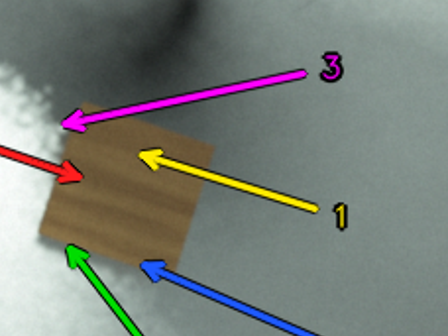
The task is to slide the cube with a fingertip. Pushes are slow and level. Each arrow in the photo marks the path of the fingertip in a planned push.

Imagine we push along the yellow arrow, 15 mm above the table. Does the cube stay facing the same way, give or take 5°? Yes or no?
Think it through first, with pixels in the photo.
The push goes from [315, 208] to [142, 154].
In the photo, it goes mostly left.
The center of mass is at [121, 191].
The push's line passes above the center of mass.
Pushing left, above the center of mass, turns it counterclockwise.
Answer: No
